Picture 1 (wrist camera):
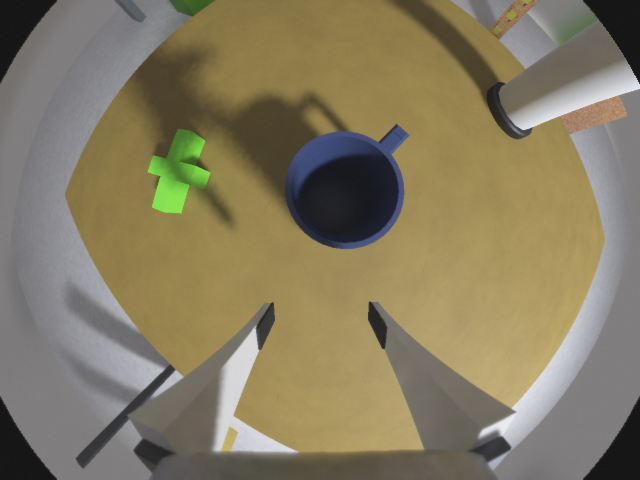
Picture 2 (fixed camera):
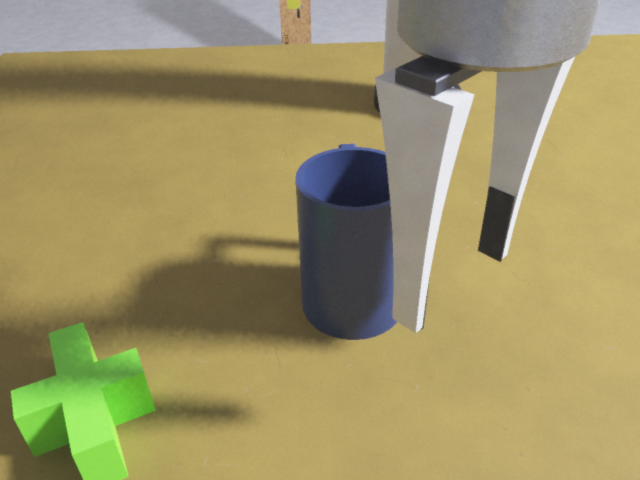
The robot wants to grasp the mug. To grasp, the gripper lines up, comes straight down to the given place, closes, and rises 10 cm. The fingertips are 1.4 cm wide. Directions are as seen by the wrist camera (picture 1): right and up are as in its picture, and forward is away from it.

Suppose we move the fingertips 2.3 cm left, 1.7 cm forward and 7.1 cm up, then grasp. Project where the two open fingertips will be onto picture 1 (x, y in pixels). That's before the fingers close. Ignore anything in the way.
[249, 214] and [335, 212]

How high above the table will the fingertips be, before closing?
5.3 cm

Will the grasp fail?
No

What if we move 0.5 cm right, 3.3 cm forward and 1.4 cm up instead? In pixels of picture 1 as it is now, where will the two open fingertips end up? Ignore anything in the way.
[287, 284] and [366, 283]

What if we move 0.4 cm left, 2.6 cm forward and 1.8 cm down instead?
[276, 321] and [355, 320]

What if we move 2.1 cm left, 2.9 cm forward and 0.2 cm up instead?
[257, 297] and [336, 298]

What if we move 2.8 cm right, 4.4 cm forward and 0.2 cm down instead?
[315, 299] and [387, 297]
